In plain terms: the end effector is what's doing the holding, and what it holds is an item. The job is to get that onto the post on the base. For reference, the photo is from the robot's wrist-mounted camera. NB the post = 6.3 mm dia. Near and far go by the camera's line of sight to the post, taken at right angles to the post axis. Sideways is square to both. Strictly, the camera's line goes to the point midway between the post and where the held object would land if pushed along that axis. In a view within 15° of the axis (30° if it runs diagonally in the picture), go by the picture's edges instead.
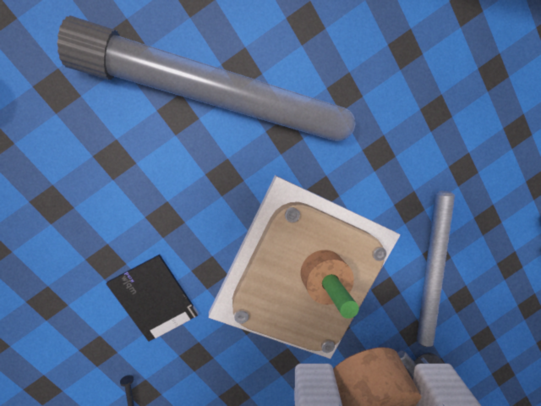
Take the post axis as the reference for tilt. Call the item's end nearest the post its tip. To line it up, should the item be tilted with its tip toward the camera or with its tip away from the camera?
Tilt it 23° with its tip away from the camera.
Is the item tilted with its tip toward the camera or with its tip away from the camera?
It's tilted 23° with its tip toward the camera.
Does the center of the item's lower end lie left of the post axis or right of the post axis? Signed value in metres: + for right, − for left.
-0.0057
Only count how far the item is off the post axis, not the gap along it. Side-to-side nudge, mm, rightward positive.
5.7 mm
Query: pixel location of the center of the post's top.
(349, 309)
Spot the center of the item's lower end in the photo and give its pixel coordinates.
(362, 367)
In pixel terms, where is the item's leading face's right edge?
(396, 351)
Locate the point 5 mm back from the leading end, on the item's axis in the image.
(372, 388)
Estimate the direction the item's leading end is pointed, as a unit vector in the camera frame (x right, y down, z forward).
[-0.23, -0.59, 0.77]
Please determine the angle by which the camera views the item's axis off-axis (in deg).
70 degrees
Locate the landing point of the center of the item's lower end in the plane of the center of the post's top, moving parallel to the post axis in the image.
(331, 314)
